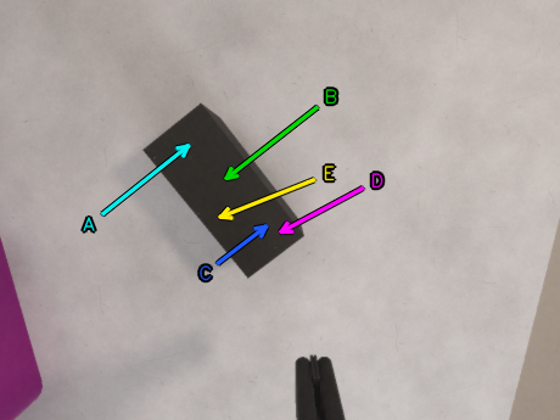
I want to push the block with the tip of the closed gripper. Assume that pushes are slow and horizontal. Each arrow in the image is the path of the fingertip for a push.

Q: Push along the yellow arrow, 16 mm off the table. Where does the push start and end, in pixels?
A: From (313, 180) to (220, 216)

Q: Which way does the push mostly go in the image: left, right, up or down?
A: left

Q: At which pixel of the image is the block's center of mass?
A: (233, 190)

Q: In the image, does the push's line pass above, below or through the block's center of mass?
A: Below it

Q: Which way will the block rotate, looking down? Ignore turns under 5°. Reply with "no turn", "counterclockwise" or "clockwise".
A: clockwise
